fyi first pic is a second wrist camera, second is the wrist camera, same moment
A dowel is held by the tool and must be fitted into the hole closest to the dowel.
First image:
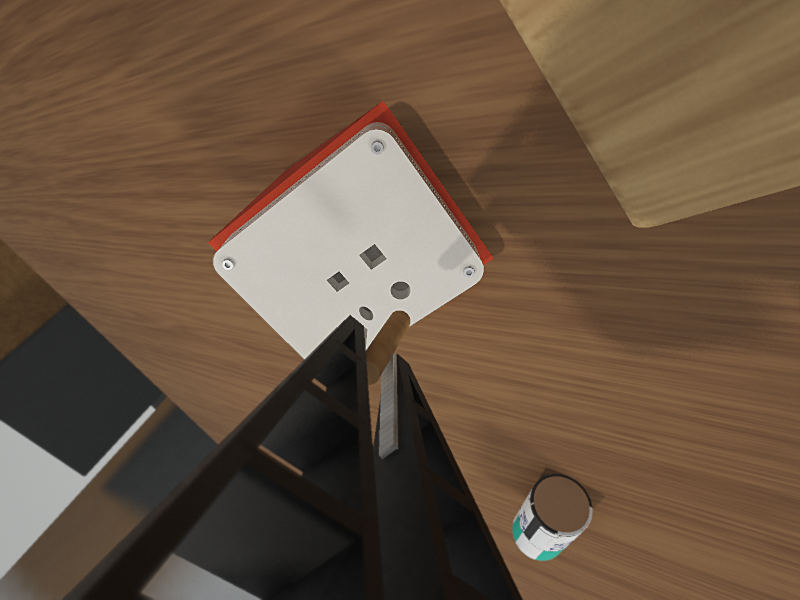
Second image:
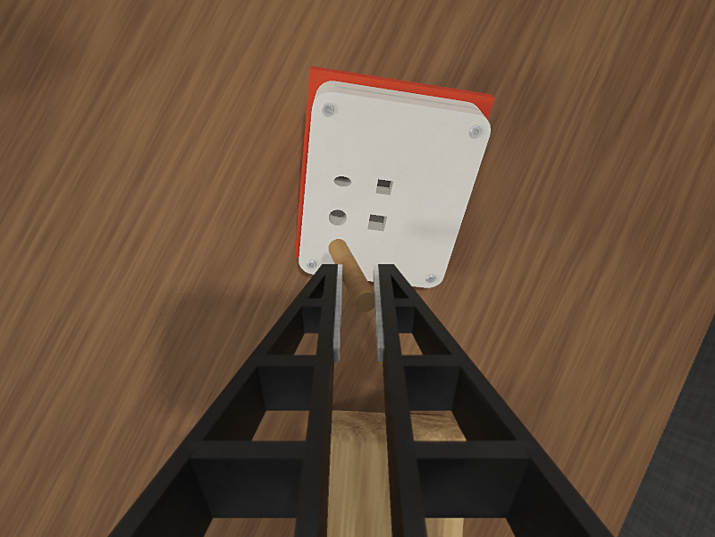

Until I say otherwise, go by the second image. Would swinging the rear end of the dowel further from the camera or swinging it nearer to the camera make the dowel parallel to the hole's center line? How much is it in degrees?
6° further
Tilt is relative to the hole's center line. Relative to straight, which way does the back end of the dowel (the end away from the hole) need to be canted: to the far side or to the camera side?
Far side
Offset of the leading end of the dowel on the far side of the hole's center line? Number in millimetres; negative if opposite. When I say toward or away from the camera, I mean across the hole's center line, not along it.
-0.1
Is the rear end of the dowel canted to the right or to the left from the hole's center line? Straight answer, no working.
right
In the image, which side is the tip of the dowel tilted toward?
Left
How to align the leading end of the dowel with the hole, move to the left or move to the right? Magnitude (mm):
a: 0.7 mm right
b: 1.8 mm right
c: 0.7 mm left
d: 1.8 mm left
c
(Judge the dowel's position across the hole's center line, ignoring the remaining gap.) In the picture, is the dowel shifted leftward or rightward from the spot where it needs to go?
It's shifted rightward.
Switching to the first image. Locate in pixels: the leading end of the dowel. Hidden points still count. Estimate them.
[400, 320]
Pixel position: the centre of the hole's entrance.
[400, 290]
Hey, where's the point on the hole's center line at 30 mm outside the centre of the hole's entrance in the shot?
[402, 335]
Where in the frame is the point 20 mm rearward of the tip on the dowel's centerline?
[383, 346]
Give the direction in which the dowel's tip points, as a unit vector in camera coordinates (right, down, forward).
[0.24, -0.35, 0.91]
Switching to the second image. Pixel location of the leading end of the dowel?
[337, 247]
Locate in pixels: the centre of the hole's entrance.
[337, 217]
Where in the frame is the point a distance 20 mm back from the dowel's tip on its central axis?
[352, 275]
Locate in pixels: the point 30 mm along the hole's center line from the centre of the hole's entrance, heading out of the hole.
[334, 260]
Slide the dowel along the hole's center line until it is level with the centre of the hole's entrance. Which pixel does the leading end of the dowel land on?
[339, 217]
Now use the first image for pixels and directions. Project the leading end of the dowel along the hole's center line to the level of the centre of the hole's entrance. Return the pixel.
[399, 289]
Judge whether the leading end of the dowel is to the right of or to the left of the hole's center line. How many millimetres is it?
0.5 mm left
